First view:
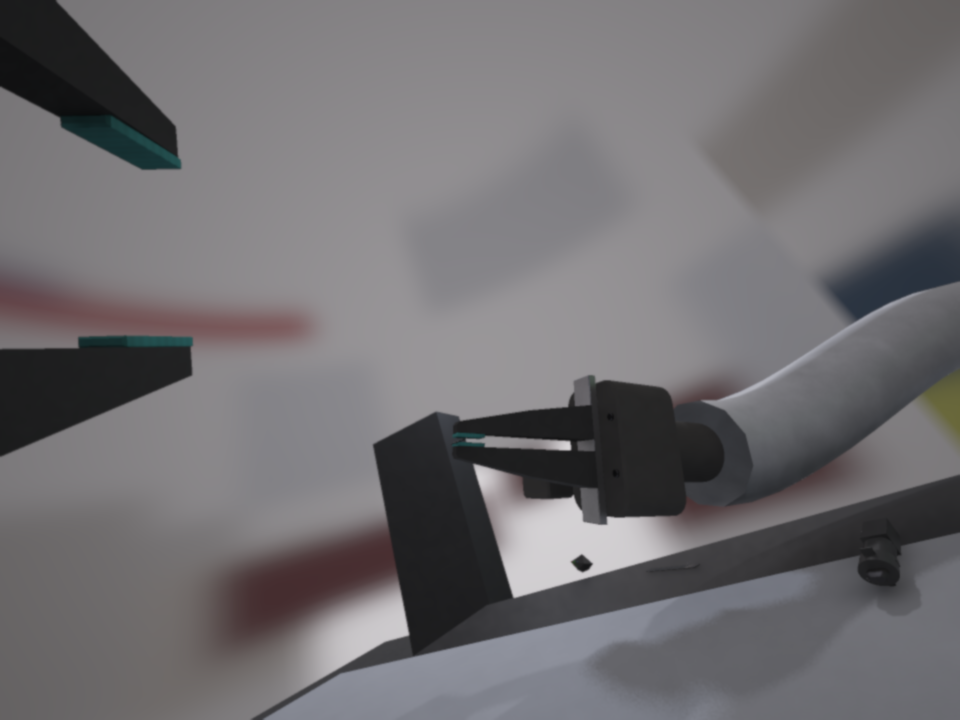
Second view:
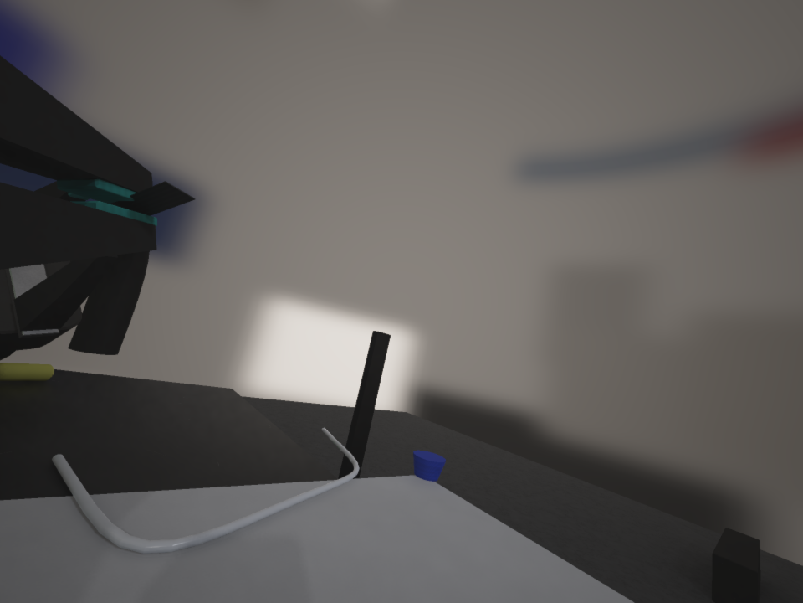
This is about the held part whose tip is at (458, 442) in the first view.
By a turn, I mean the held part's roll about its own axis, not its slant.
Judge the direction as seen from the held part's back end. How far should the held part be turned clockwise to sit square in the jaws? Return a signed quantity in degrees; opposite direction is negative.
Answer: -19.0
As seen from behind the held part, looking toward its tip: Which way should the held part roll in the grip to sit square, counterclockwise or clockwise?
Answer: Counterclockwise
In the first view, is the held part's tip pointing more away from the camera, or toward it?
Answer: Toward
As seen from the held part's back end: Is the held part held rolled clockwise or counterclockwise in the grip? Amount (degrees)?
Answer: 19.0° clockwise
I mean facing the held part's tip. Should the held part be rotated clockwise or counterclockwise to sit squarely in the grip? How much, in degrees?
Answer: 19.0° clockwise
